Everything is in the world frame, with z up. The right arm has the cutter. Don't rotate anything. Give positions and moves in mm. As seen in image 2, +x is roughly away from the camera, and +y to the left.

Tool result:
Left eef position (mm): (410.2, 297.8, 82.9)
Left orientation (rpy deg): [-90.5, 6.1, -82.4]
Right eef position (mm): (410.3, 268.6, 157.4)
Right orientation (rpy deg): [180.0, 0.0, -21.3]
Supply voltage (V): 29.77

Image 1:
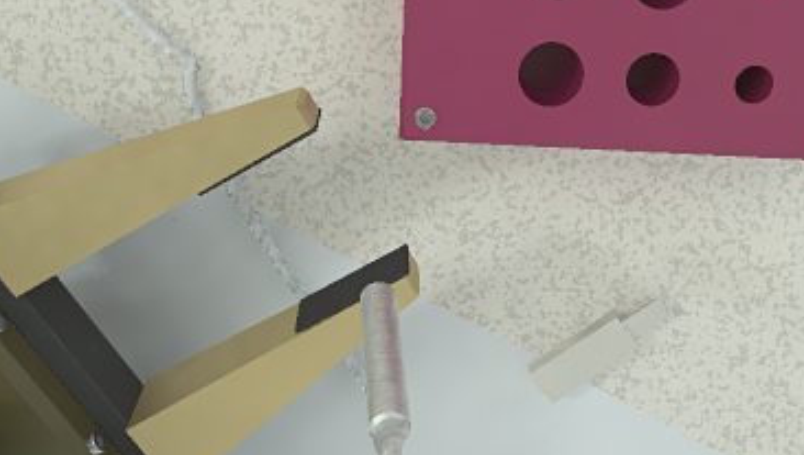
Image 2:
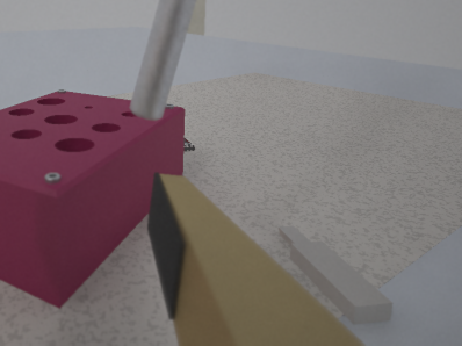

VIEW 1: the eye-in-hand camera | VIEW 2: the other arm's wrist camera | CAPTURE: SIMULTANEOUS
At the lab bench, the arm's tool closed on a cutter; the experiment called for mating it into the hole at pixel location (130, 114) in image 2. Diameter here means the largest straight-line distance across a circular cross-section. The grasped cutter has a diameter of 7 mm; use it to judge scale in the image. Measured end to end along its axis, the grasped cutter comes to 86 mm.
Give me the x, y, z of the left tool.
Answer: (410.2, 297.8, 82.9)
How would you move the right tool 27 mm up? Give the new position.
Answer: (410.3, 268.6, 184.4)
